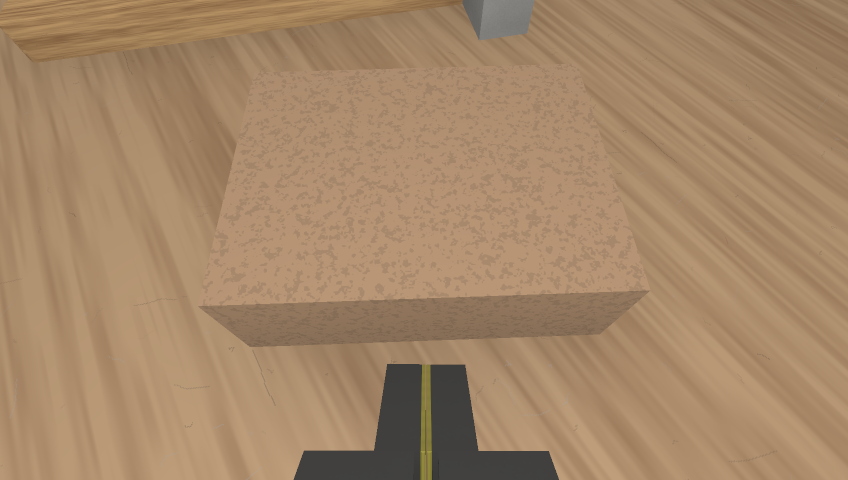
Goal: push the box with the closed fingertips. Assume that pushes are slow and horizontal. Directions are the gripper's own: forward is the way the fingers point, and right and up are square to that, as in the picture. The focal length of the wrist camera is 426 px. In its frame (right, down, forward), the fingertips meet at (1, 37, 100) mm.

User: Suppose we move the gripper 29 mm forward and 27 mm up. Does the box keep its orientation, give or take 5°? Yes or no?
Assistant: Yes

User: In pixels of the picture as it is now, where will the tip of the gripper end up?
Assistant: (425, 249)

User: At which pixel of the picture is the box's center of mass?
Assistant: (420, 199)

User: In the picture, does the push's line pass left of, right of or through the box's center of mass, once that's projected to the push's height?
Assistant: Through it

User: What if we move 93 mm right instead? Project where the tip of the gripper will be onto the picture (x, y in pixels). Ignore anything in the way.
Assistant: (826, 398)
